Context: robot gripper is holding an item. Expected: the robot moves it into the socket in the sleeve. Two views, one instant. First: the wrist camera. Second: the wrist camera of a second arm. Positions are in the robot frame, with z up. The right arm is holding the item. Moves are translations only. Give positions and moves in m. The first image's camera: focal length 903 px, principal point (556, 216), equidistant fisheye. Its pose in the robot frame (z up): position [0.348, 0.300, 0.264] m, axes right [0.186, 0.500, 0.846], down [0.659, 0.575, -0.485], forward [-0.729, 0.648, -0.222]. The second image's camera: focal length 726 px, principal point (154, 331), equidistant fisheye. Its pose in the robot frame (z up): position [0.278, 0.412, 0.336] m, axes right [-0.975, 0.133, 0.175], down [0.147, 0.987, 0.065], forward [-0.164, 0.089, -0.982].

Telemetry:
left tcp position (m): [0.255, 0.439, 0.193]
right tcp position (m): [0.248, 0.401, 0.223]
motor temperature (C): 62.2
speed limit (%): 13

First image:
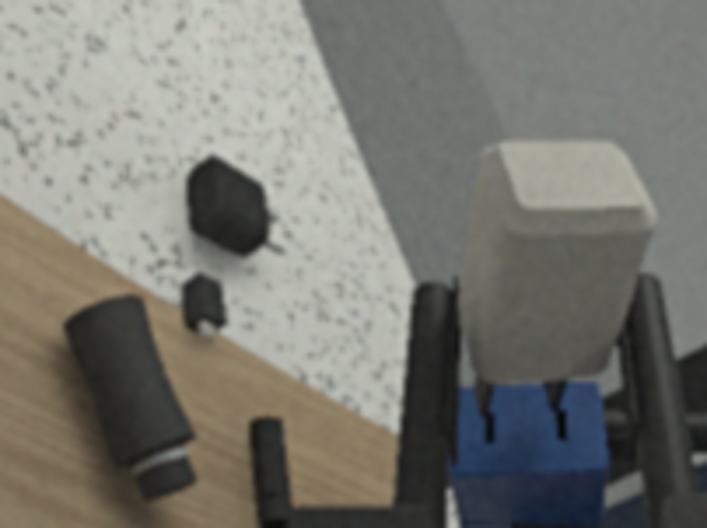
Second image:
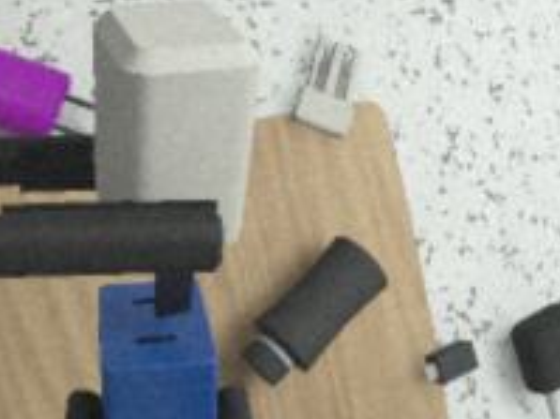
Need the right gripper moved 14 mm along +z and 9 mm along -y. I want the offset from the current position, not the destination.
[0.000, -0.009, 0.014]
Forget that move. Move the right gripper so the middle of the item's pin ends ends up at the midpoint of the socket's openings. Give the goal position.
[0.250, 0.406, 0.222]
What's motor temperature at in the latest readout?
62.2 C
